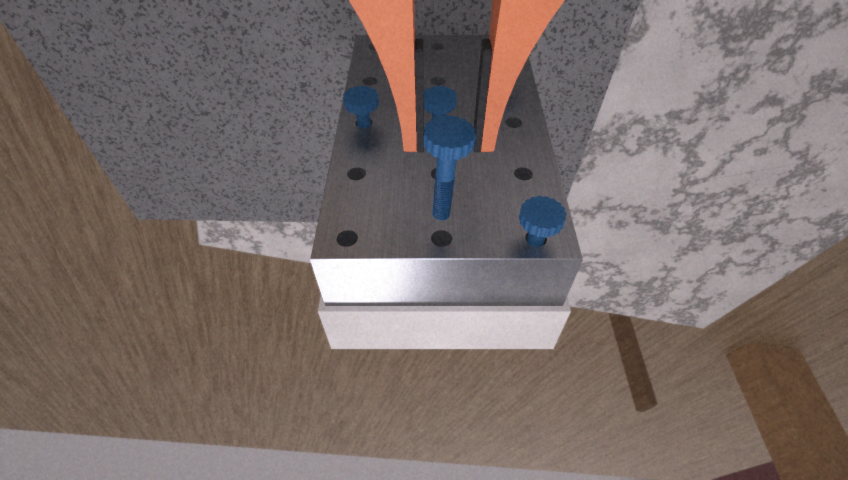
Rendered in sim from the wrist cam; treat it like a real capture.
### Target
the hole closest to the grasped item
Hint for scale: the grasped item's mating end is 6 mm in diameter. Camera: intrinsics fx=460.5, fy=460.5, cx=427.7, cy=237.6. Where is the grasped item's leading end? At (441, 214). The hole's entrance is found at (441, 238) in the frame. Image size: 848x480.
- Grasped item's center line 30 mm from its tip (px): (448, 143)
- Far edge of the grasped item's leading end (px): (441, 207)
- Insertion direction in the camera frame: [0.00, 0.64, 0.77]
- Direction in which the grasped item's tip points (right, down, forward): [-0.05, 0.62, 0.78]
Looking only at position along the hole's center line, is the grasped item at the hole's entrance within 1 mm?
No
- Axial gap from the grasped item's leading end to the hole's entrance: 8.2 mm
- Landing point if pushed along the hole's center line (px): (440, 230)
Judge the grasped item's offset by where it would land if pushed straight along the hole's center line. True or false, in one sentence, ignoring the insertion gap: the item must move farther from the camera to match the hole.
False, it must not move farther from the camera.
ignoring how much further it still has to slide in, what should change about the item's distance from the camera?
make it closer
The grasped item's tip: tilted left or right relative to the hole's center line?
Left
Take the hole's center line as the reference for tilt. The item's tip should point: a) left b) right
b
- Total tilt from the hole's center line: 2.9°
